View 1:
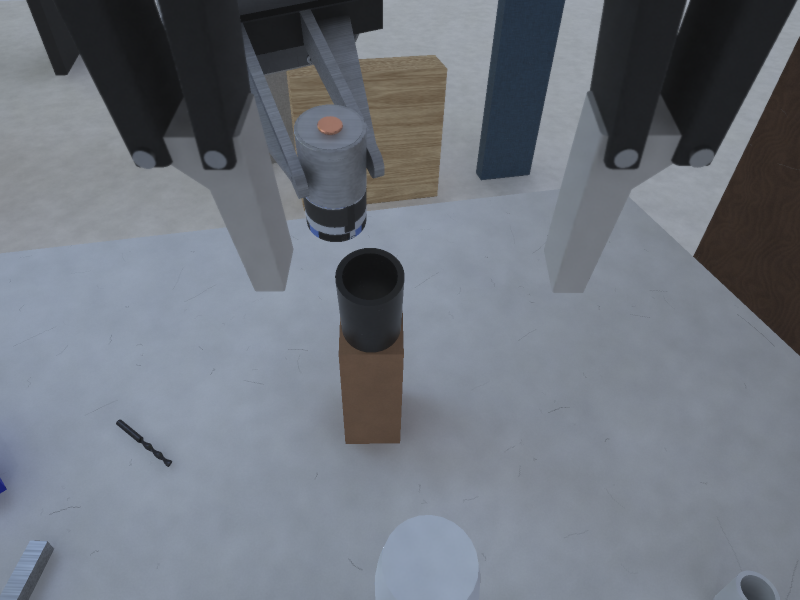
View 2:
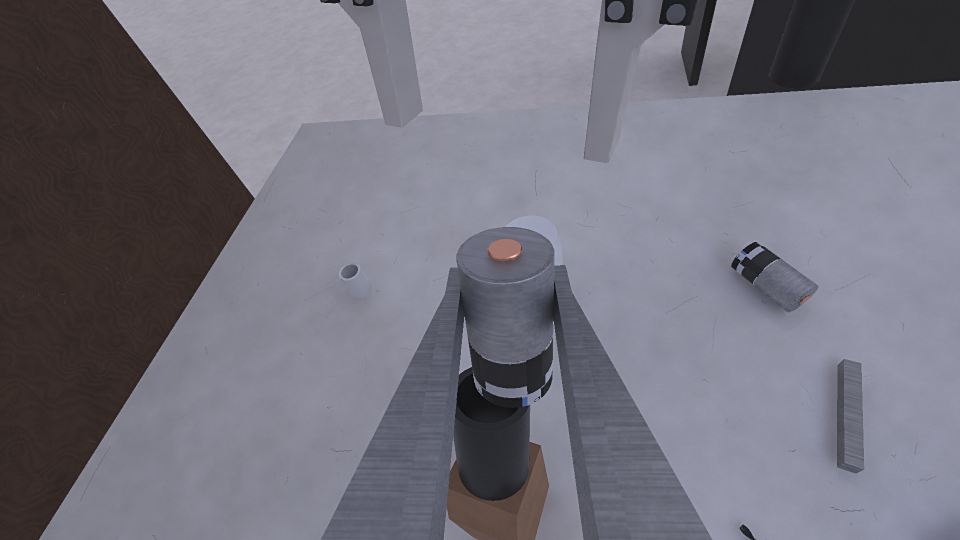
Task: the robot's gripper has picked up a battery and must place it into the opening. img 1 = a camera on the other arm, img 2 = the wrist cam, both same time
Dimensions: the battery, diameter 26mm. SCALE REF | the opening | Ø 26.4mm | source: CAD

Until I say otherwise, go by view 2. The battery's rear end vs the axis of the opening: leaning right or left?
Left

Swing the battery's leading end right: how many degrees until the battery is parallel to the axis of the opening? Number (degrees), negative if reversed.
-2

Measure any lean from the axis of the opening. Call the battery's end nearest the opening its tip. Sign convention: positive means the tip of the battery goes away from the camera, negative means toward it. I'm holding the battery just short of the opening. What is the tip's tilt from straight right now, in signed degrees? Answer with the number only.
2

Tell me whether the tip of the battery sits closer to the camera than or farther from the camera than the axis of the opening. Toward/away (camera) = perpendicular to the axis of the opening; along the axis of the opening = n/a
Closer

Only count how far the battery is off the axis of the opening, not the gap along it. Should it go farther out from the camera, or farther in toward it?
Farther out from the camera, 15.4 mm.

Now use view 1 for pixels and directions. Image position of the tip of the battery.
(336, 219)

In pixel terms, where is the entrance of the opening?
(370, 276)

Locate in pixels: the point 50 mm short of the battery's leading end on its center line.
(330, 126)

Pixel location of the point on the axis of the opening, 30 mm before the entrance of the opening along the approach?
(368, 237)

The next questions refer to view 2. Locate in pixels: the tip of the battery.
(512, 375)

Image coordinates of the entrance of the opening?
(488, 394)

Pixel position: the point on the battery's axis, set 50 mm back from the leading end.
(504, 251)

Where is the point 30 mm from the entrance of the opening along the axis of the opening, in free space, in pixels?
(485, 340)

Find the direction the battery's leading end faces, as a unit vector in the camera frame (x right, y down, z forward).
[0.09, 0.79, 0.60]

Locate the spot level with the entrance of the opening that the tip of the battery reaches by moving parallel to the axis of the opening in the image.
(513, 427)

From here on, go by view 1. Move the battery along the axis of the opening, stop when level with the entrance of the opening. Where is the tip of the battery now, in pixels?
(340, 257)

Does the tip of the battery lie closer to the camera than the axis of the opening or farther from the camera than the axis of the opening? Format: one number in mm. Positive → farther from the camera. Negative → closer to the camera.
11.9

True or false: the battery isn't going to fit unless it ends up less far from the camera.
True
